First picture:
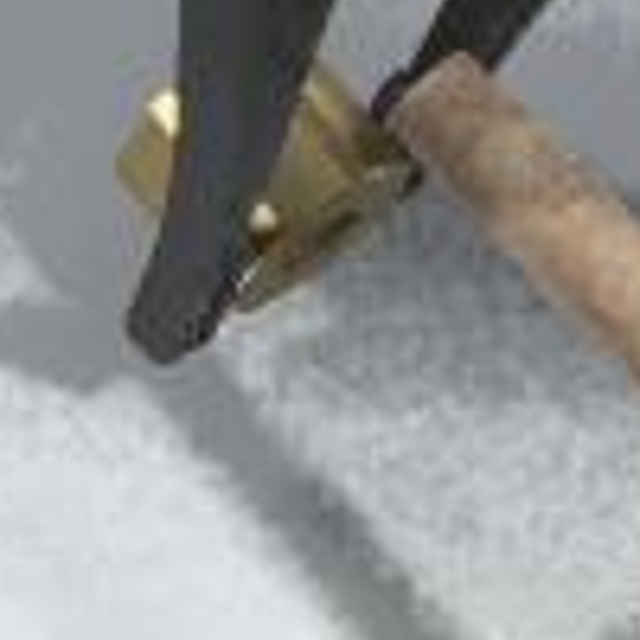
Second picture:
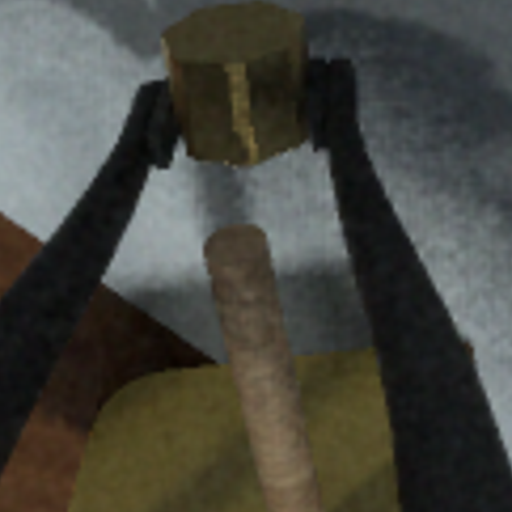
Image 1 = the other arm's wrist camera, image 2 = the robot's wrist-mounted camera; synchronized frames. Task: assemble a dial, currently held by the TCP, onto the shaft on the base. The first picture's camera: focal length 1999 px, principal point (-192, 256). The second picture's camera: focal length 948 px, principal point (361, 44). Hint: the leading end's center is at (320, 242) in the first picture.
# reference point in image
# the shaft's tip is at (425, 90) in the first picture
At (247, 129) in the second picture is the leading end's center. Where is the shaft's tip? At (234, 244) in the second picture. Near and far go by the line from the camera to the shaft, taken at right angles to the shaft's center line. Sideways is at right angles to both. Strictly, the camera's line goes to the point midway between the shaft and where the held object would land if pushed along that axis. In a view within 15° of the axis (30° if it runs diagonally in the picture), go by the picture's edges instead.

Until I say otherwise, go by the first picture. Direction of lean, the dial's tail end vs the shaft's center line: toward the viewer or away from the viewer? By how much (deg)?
2° away
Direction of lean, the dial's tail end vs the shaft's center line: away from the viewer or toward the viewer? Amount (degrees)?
2° away
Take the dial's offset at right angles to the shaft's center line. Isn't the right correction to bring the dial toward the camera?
Yes
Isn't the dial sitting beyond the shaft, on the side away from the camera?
Yes
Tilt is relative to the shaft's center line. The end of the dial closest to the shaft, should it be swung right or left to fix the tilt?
It should be swung right.
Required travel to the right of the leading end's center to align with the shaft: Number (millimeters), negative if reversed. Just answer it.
14.5
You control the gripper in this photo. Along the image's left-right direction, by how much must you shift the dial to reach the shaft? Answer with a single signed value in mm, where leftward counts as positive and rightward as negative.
-14.5 mm
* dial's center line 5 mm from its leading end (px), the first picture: (284, 199)
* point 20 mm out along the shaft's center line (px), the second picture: (204, 108)
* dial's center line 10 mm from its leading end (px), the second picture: (239, 70)
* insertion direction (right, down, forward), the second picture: [0.12, 0.88, 0.45]
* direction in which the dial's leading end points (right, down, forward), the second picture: [0.06, 0.89, 0.45]
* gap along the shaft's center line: 0.7 mm
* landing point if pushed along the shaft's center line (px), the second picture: (247, 133)
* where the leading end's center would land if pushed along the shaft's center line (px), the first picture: (326, 247)
